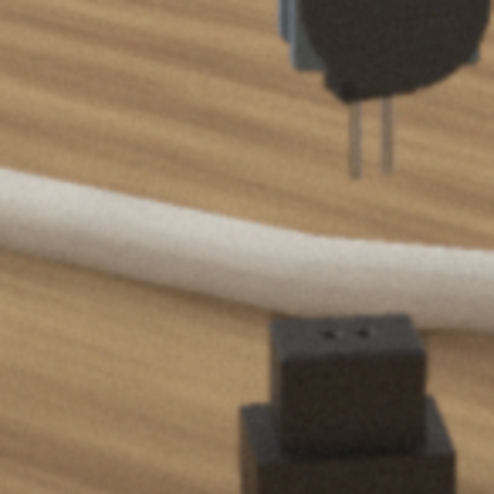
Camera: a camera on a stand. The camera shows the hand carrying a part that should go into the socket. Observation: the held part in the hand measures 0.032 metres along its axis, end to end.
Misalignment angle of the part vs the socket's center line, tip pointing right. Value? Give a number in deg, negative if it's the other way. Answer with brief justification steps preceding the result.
Tip at [370, 175]
10 mm back along its center line: [370, 48]
If it were straight, that would be at [371, 46]
The difference has a component of 0.7 px left
At about 13.62 px/mm, that's 0.7 / 13.62 = 0.1 mm
Its rear end leans asin(0.1 / 10) = 1° that way, so its tip points right
Answer: 1

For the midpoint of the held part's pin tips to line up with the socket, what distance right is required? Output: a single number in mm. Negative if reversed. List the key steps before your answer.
Tip at [370, 175], socket at [347, 333]
Gap along the axis ≈ 11.6 mm
Pushed straight in, it lands at [370, 322]
Its miss has a component of 23.1 px right
Scale that way ≈ 13.44 px/mm
Offset = 23.1 / 13.44 = 1.7 mm
Answer: -1.7

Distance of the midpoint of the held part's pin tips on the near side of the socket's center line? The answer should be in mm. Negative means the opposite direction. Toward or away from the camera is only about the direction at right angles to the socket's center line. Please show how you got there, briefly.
Tip at [370, 175], socket at [347, 333]
Gap along the axis ≈ 11.6 mm
Pushed straight in, it lands at [370, 322]
Its miss has a component of 10.7 px to the far side
Scale that way ≈ 4.7 px/mm
Offset = 10.7 / 4.7 = 2.3 mm
Answer: -2.3

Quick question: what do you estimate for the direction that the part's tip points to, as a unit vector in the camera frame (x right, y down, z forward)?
[-0.02, 0.95, 0.31]

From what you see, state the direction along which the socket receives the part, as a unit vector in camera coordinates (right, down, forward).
[-0.02, 0.97, 0.25]

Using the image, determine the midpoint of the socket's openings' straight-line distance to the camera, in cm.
34.6 cm

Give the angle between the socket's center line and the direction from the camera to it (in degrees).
69
